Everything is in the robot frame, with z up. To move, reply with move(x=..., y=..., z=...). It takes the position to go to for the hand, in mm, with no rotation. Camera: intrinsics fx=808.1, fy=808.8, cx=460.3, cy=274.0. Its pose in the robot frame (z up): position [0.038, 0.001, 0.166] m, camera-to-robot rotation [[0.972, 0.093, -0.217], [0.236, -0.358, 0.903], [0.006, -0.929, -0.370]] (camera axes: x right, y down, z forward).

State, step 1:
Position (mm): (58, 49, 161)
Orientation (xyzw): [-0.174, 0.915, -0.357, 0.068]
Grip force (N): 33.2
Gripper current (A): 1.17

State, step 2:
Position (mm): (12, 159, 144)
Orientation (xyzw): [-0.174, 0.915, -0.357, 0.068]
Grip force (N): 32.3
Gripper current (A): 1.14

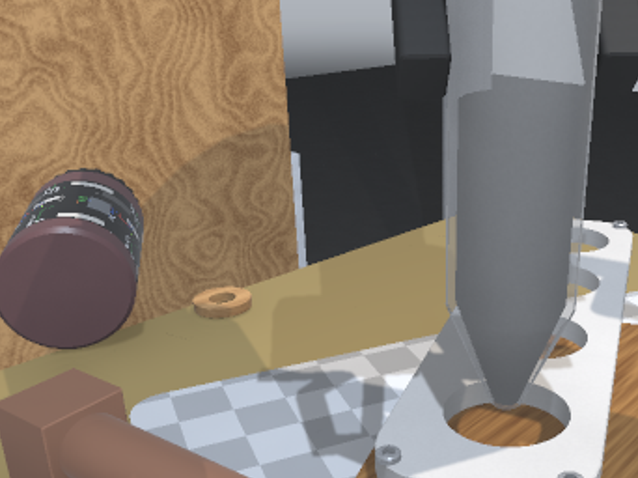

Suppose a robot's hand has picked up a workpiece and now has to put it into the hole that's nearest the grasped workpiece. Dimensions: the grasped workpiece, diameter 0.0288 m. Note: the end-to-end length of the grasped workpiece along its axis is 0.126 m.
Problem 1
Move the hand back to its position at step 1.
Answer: move(x=58, y=49, z=161)
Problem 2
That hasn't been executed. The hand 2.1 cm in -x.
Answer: move(x=-9, y=159, z=144)
